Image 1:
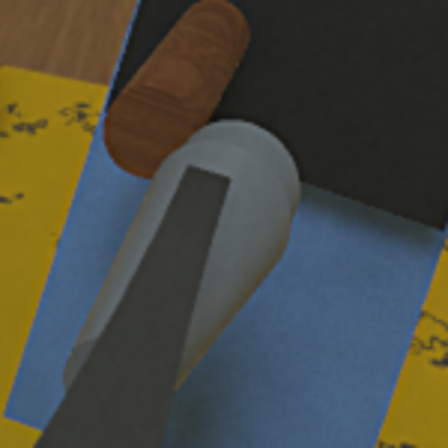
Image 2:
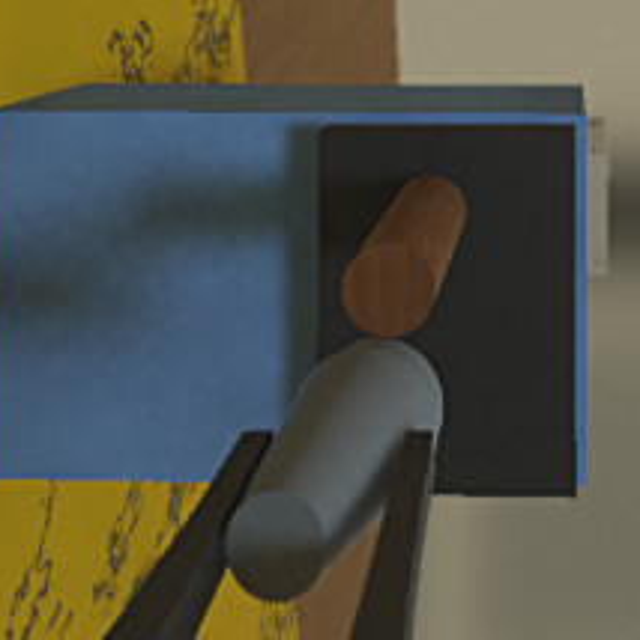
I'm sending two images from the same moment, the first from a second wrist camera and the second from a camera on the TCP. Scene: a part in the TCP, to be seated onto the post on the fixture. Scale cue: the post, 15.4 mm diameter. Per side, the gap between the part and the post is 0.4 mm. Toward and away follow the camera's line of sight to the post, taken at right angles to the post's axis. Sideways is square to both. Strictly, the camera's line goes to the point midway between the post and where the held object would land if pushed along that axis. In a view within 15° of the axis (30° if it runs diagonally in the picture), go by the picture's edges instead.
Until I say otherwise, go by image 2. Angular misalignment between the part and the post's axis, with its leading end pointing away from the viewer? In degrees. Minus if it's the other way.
+4
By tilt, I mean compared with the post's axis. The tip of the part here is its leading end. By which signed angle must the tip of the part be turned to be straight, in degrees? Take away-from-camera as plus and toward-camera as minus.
-4°
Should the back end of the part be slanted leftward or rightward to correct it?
It should be slanted rightward.
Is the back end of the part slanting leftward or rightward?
It slants leftward.
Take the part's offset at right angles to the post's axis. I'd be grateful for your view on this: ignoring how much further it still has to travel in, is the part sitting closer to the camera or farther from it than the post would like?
farther
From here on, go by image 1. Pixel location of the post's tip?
(148, 132)
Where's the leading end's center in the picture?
(237, 182)
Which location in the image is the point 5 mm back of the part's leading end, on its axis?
(226, 200)
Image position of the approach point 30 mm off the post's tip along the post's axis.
(77, 240)
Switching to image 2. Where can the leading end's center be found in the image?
(379, 405)
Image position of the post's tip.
(388, 289)
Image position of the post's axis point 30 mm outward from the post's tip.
(342, 375)
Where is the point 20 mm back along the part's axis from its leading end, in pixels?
(338, 460)
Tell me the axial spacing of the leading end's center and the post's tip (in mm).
4.2
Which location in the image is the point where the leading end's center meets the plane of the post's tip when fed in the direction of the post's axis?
(384, 392)
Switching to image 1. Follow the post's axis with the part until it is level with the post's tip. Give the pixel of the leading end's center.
(243, 169)
